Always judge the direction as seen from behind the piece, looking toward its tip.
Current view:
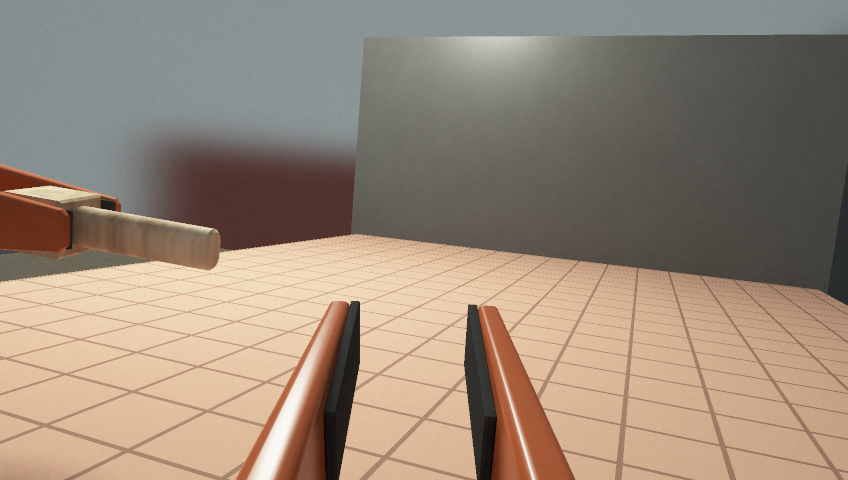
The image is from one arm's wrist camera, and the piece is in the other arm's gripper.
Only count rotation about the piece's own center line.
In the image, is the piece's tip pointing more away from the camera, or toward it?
toward
